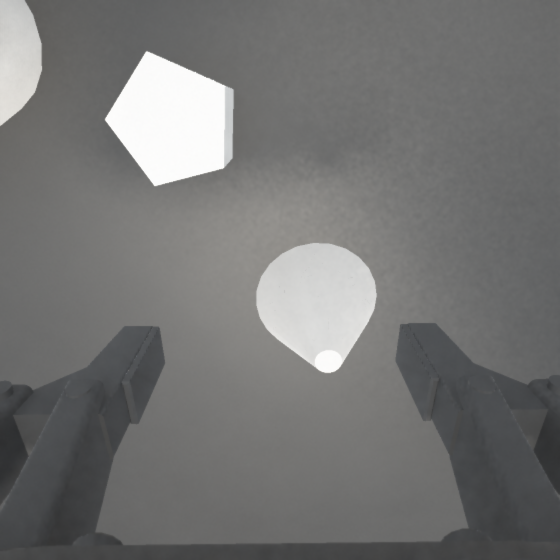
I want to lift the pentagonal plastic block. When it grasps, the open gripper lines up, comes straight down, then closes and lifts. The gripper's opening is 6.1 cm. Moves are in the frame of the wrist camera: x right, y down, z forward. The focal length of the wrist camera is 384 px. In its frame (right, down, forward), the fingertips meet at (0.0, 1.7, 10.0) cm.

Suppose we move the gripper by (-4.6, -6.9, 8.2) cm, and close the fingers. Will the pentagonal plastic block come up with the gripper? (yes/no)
yes

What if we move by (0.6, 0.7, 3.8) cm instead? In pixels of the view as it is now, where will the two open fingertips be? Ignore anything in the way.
(212, 346) and (382, 345)

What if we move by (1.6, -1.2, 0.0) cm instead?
(223, 298) and (458, 295)

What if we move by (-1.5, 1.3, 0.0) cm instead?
(105, 394) and (340, 392)

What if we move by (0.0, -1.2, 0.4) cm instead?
(167, 298) and (393, 295)

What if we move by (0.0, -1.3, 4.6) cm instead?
(199, 289) and (360, 288)

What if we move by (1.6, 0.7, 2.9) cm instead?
(237, 350) and (419, 348)

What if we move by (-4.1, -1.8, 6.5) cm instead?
(113, 277) and (255, 276)
